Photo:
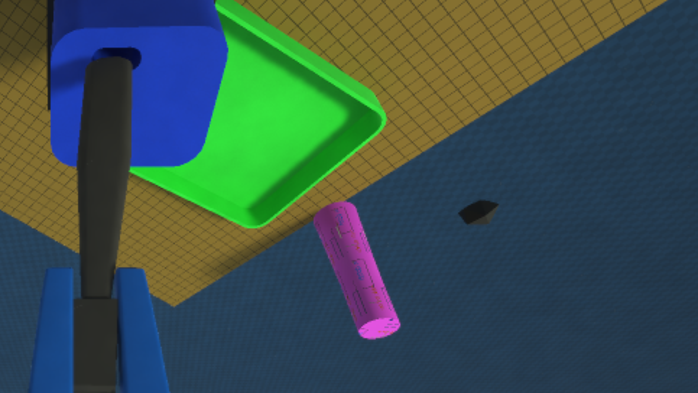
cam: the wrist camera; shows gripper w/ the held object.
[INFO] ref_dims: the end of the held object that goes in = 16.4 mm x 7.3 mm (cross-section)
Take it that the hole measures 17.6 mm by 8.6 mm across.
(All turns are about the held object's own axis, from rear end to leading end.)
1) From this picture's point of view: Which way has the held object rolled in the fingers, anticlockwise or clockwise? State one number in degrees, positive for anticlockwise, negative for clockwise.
7
